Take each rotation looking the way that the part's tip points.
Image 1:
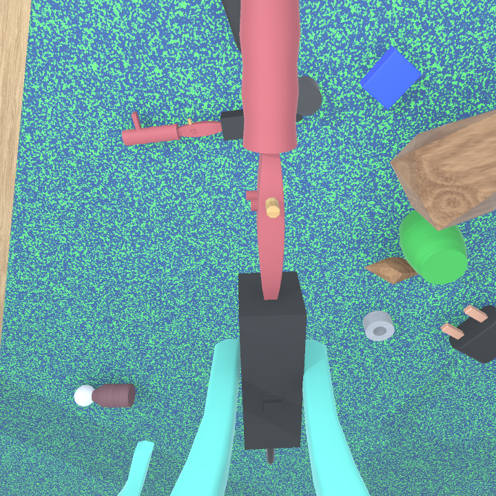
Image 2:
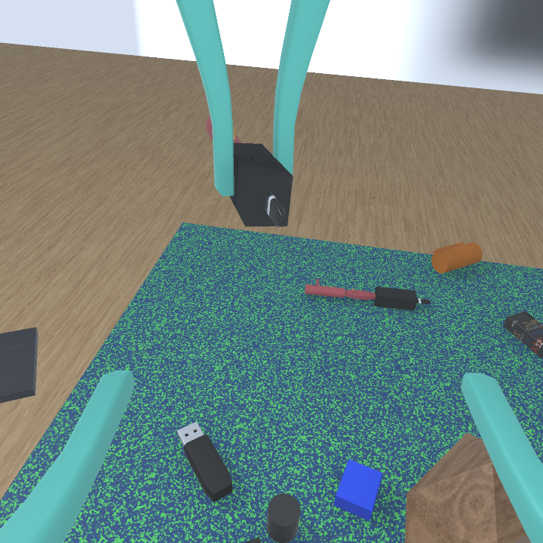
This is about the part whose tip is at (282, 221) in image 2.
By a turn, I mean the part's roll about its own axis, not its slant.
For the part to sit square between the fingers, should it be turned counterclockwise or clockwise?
Clockwise

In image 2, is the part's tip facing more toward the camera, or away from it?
Toward
